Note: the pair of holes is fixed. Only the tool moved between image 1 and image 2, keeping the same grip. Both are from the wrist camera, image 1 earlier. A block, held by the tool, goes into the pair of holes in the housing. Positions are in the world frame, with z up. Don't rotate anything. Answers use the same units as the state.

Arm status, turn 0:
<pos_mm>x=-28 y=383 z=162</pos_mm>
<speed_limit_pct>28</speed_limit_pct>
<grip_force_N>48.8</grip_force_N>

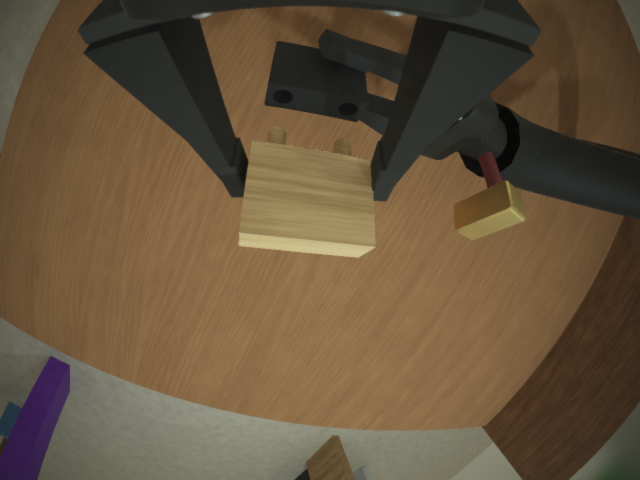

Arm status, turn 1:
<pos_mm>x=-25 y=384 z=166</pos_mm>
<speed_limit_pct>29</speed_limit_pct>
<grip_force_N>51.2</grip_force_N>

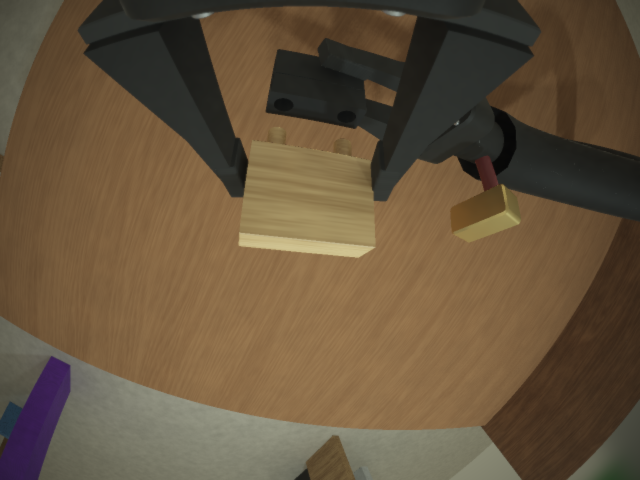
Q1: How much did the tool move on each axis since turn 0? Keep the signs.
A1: x=3 y=1 z=4
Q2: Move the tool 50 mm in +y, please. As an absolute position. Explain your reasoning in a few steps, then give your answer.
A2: Now at x=-25 y=384 z=166
Move by x=0 y=50 z=0
x: -25 + 0 = -25
y: 384 + 50 = 434
z: 166 + 0 = 166
Answer: x=-25 y=434 z=166
